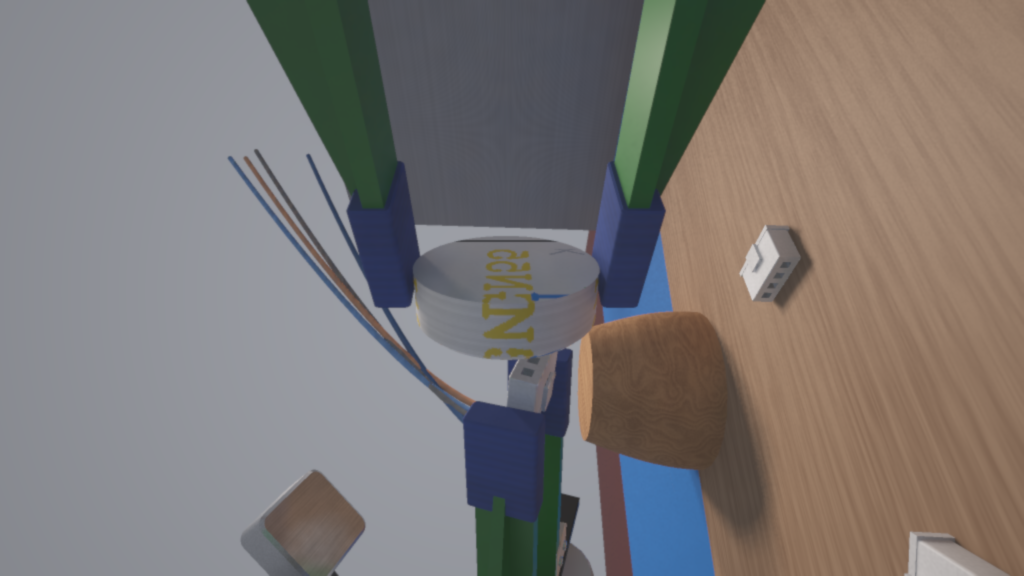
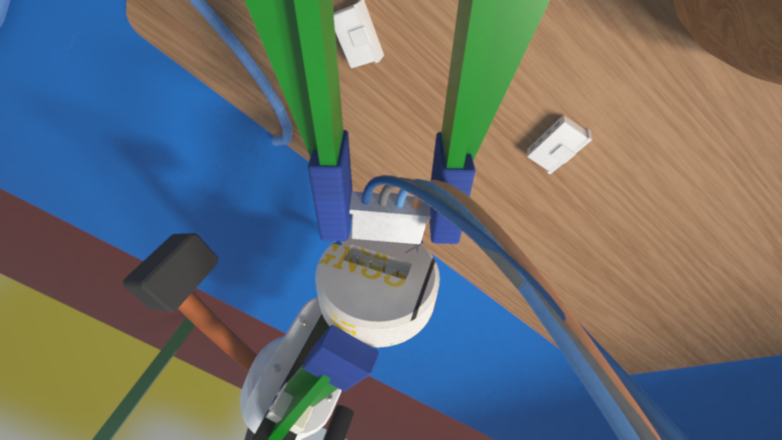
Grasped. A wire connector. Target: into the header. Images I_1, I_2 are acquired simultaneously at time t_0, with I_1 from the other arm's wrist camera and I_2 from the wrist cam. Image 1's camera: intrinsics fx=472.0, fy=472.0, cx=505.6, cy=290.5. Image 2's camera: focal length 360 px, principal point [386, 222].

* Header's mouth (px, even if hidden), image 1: [519, 318]
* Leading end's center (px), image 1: [536, 354]
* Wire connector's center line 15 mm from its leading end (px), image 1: [531, 393]
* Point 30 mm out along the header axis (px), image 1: [518, 404]
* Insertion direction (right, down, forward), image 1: [0.00, -0.91, -0.41]
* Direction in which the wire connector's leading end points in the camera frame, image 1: [0.07, -0.87, -0.49]
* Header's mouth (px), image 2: [377, 261]
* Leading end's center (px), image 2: [386, 232]
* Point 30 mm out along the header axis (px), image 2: [379, 208]
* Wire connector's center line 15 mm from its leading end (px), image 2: [390, 208]
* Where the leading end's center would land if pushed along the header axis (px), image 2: [385, 253]
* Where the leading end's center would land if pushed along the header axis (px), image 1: [537, 316]
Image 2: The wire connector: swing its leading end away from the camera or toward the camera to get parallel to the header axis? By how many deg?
Toward, 5.5°
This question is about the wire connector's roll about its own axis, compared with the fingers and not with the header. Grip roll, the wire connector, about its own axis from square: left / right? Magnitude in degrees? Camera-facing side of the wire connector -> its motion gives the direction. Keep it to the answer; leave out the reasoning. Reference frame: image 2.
Left, 0.3°
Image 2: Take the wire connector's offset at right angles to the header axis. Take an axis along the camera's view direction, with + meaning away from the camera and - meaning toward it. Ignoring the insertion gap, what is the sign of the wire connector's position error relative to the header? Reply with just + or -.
+
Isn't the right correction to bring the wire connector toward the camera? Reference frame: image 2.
Yes
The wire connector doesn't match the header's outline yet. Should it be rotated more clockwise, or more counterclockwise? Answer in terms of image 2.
It should be rotated more clockwise.
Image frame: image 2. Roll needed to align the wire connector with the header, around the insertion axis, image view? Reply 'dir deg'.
cw 18.9
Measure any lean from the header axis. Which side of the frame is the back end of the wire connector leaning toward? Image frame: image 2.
Right
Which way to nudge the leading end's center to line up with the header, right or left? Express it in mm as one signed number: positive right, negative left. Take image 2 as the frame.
-3
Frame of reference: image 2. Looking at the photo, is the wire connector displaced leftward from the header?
No
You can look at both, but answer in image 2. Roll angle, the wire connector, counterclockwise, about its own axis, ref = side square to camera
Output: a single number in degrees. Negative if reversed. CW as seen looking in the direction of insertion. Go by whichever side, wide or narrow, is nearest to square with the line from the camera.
5.4
